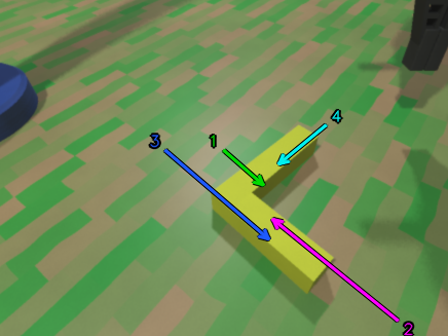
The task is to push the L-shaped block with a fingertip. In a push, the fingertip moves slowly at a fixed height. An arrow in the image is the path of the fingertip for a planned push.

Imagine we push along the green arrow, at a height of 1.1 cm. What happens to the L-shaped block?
It slides along with almost no turn.
